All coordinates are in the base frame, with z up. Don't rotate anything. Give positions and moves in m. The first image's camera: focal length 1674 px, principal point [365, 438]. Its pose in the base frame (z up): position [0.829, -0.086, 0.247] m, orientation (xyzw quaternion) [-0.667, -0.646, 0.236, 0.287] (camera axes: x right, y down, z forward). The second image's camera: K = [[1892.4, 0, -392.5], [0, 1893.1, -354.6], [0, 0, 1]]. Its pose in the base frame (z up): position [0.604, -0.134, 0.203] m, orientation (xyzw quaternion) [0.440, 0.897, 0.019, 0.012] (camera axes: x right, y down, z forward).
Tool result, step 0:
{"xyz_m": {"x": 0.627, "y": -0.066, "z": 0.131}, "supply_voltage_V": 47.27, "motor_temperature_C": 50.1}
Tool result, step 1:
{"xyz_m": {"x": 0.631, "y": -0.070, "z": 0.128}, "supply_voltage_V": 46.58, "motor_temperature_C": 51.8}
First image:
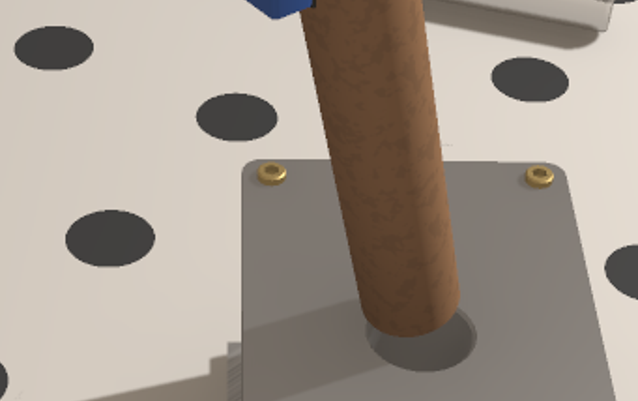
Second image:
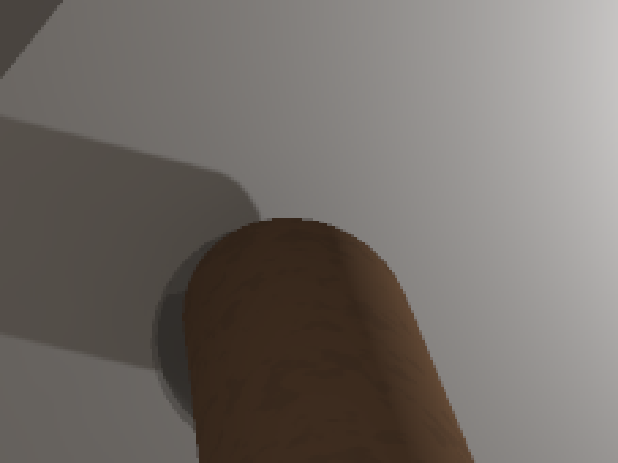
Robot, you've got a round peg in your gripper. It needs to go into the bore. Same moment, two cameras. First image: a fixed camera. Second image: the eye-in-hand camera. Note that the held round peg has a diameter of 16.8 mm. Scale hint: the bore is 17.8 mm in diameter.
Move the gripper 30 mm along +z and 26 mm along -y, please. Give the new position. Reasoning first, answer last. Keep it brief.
Now at {"x": 0.631, "y": -0.070, "z": 0.128}
Move by {"x": 0.000, "y": -0.026, "z": 0.030}
x: 0.631 + 0.000 = 0.631
y: -0.070 - 0.026 = -0.096
z: 0.128 + 0.030 = 0.158
Final answer: {"x": 0.631, "y": -0.096, "z": 0.158}
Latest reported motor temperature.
51.8 C
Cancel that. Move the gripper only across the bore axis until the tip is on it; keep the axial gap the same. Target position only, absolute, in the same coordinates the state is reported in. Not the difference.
{"x": 0.634, "y": -0.068, "z": 0.128}
